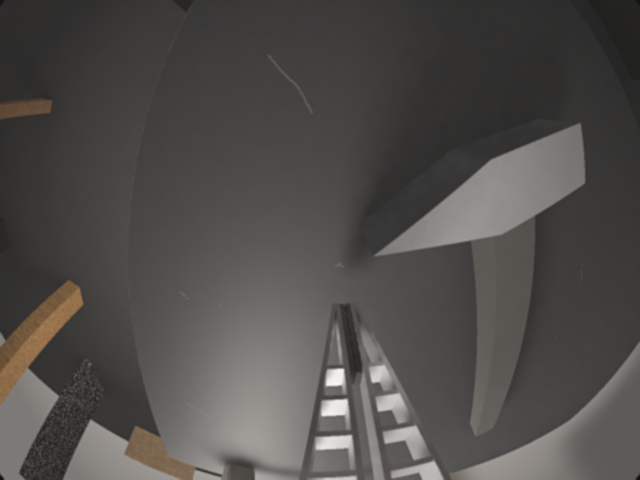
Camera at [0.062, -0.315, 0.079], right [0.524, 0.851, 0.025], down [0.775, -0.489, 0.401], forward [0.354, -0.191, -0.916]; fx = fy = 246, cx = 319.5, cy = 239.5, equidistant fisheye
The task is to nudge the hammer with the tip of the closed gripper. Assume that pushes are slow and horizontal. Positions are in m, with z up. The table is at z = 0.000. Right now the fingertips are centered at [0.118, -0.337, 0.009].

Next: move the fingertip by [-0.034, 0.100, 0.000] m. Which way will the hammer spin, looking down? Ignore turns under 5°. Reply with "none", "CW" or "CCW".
CW

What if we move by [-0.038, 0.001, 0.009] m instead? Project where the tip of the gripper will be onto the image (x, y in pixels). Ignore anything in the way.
[283, 238]

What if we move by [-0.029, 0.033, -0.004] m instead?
[387, 195]
